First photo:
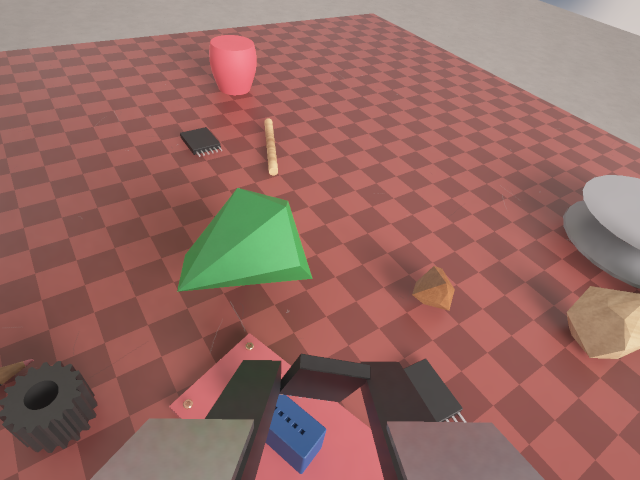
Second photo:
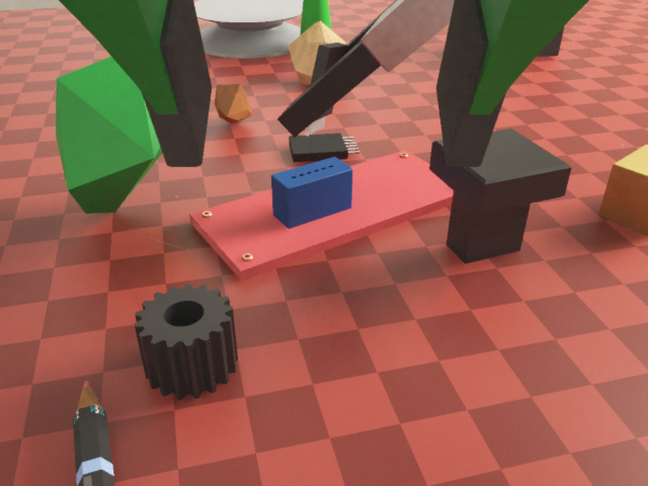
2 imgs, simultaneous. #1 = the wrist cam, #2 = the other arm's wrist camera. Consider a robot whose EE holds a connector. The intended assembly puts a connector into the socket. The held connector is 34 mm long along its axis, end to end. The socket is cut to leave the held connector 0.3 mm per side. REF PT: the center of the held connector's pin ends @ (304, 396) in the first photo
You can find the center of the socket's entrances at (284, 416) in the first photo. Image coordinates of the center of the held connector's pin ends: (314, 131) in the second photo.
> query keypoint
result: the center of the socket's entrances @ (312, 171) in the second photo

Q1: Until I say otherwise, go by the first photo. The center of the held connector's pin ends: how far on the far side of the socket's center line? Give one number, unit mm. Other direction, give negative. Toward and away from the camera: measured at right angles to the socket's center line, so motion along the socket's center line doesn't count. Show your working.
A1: The first photo: tip at (304, 396), socket at (284, 416)
The second photo: tip at (314, 131), socket at (312, 171)
Let g be the gap along the axis, d the offset away from the first photo's camera, and s the offset to the right in the first photo
s ≈ 6.6 mm
In the first photo it looks 6.9 mm out along the axis: 0.38 g + 0.93 d - 0.05 s = 6.9
In the second photo it looks 15.7 mm out along the axis: 0.89 g + 0.19 d + 0.41 s = 15.7
Solving: g = 14.2 mm, d = 2.0 mm
So: 2.0

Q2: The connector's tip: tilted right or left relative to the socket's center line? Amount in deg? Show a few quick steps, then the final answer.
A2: Tip at (304, 396)
30 mm back along its center line: (332, 370)
If it were straight, that would be at (311, 353)
The difference has a component of 21.8 px right
At about 3.26 px/mm, that's 21.8 / 3.26 = 6.7 mm
Its top leans asin(6.7 / 30) = 13° that way, so its tip points left
So: left, 13°

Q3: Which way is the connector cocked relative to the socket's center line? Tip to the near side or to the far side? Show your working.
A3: Tip at (304, 396)
30 mm back along its center line: (332, 370)
If it were straight, that would be at (311, 353)
The difference has a component of 12.5 px to the near side
At about 2.98 px/mm, that's 12.5 / 2.98 = 4.2 mm
Its top leans asin(4.2 / 30) = 8° that way, so its tip points to the far side
So: far side

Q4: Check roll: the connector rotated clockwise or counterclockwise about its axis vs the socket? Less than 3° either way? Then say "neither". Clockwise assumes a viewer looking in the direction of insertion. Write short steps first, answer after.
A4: Across its tip, its midline runs from (279, 393) to (329, 399)
Matched to the socket, that would run from (286, 378) to (323, 415)
So it's rolled about 37° counterclockwise
So: counterclockwise

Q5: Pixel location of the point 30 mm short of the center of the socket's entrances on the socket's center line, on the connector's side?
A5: (287, 379)

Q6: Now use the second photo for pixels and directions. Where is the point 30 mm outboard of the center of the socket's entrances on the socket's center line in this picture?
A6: (311, 99)

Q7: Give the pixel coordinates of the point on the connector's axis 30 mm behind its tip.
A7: (331, 55)

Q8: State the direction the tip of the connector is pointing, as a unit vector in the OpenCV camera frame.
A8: [-0.22, 0.88, 0.41]

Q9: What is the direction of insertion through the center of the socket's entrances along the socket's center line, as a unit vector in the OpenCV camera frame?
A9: [0.00, 0.83, 0.55]

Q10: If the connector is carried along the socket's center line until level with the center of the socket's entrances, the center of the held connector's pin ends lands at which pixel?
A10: (314, 163)

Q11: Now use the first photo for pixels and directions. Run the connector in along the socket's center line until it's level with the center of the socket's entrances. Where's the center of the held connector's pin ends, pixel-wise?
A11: (302, 412)

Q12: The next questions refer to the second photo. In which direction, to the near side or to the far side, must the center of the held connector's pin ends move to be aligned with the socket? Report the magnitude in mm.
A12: near side, 6.9 mm

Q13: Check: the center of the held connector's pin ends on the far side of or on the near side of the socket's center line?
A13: far side
